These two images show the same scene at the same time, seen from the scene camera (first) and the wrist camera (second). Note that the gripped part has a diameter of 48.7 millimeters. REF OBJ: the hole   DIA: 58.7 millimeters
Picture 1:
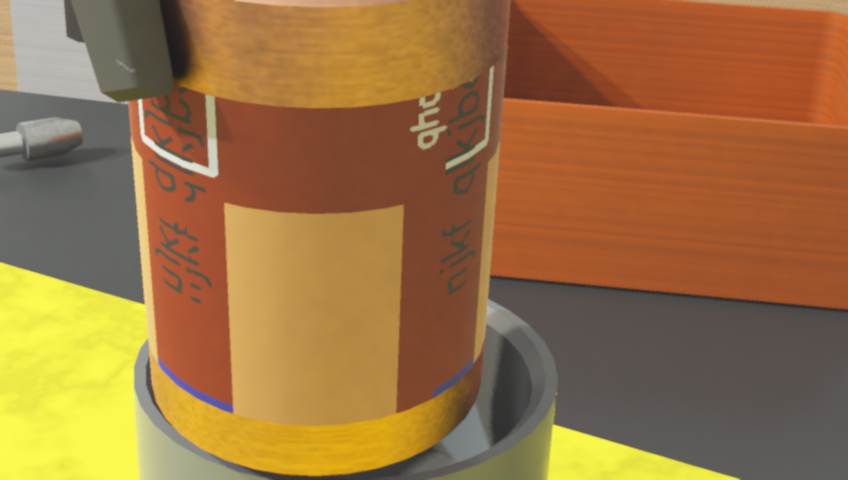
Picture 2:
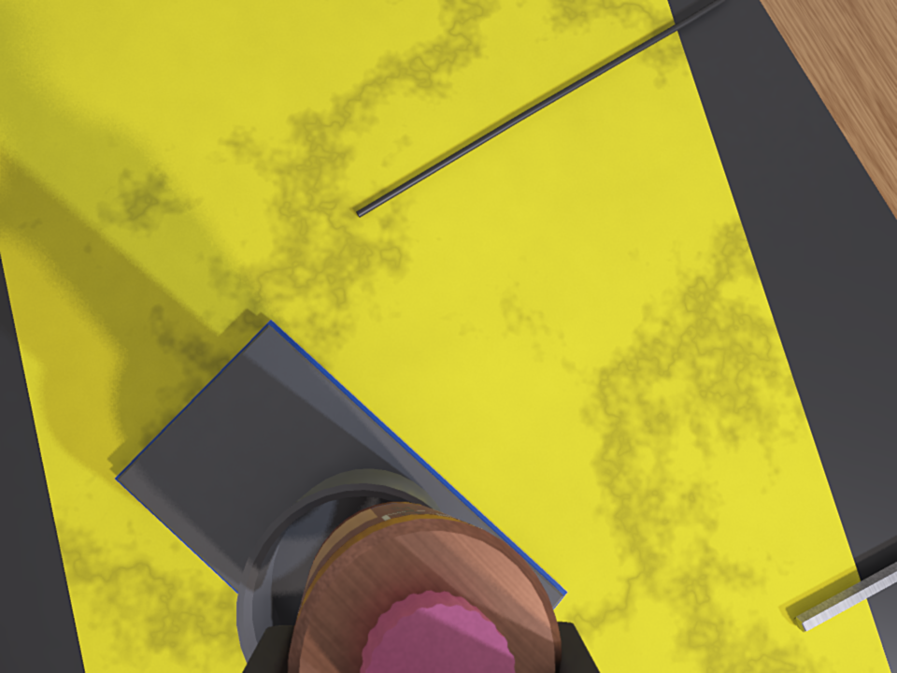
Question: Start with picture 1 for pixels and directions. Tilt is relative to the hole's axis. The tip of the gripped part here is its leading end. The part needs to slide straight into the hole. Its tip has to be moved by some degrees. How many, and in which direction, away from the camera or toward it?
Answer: 6 degrees, toward the camera.
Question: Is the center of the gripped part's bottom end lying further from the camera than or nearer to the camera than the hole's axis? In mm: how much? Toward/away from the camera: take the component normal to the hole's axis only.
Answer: 10.1 mm nearer
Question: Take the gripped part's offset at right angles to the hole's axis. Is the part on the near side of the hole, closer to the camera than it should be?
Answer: Yes
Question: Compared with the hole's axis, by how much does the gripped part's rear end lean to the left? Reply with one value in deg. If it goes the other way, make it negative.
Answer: 0
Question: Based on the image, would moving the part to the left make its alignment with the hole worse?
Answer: Yes
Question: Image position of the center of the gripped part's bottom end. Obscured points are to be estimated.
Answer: (318, 377)
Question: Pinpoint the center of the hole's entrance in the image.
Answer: (347, 362)
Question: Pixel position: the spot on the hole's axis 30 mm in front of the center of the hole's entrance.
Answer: (351, 187)
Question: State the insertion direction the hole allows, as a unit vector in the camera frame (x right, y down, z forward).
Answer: [-0.04, 0.91, 0.42]
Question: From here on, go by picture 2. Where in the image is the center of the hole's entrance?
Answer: (358, 604)
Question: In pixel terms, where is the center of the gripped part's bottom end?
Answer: (395, 592)
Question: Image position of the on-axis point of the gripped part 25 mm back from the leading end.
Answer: (404, 611)
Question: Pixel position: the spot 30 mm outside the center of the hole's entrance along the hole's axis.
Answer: (352, 639)
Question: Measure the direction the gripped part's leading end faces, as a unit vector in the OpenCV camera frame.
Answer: [-0.17, 0.20, 0.97]
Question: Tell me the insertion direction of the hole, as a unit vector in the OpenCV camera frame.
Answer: [-0.09, 0.14, 0.99]
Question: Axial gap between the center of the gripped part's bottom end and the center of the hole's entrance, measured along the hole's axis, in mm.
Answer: 3.3 mm
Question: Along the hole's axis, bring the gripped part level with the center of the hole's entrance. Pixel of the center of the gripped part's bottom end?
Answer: (395, 589)
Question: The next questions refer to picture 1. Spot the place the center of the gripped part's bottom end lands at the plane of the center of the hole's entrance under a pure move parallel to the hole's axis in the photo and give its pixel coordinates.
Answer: (318, 396)
